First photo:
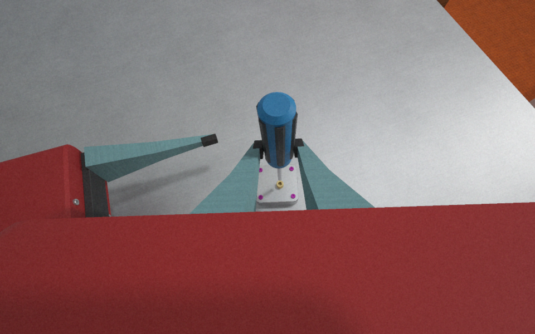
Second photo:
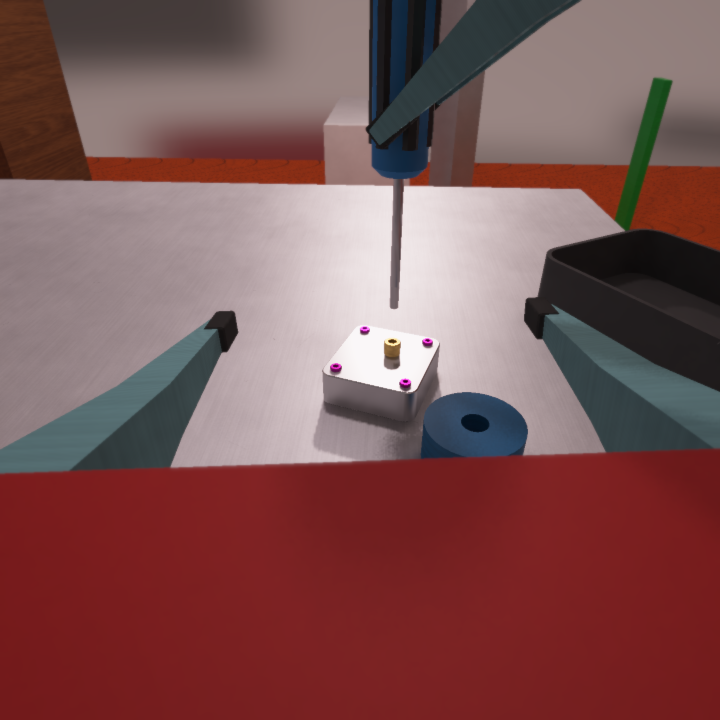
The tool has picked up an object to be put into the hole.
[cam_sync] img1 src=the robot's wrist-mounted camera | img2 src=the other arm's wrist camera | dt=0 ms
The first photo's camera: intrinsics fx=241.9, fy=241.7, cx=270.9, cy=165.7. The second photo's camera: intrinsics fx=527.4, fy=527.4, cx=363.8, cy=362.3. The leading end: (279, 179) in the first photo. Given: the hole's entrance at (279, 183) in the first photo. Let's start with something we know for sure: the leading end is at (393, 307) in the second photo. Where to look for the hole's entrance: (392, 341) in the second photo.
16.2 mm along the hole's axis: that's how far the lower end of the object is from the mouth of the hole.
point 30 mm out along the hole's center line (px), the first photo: (279, 174)
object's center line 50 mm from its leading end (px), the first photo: (278, 159)
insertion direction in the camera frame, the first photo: [0.04, 0.35, 0.94]
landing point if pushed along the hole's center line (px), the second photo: (392, 341)
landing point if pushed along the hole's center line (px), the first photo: (279, 183)
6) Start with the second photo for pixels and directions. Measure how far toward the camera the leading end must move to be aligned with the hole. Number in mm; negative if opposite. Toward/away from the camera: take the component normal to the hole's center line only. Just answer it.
0
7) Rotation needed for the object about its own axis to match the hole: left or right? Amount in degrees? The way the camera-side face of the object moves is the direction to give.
Can't tell exactly from this view: somewhere between 17.0° left and 33.0° right. A closer look or another angle would help.
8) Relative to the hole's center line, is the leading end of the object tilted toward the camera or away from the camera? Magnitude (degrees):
away, 0.1°
